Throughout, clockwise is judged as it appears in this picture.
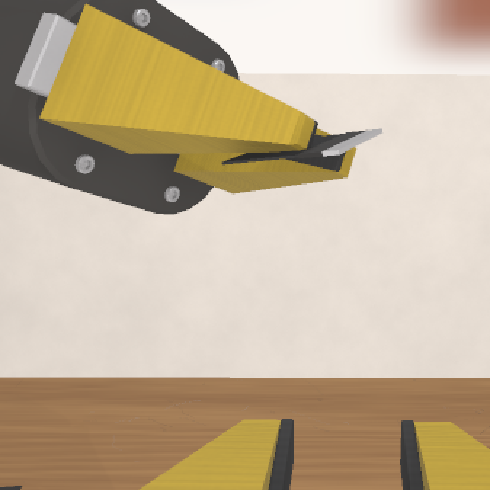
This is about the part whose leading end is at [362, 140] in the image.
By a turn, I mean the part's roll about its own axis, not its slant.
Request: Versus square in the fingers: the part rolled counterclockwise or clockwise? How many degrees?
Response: counterclockwise, 29.0°
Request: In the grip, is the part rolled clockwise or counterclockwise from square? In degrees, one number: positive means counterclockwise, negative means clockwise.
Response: 29.0
